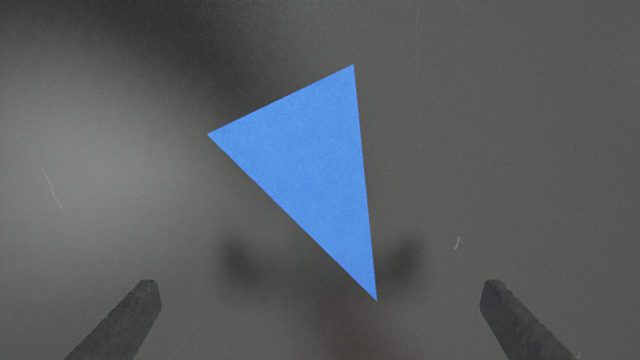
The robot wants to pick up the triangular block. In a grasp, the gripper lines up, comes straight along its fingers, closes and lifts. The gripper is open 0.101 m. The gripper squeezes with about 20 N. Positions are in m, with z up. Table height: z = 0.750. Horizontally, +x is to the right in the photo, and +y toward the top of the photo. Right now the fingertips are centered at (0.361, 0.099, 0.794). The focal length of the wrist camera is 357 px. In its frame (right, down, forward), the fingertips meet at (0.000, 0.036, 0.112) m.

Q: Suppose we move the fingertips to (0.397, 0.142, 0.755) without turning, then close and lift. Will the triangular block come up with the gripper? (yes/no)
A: no
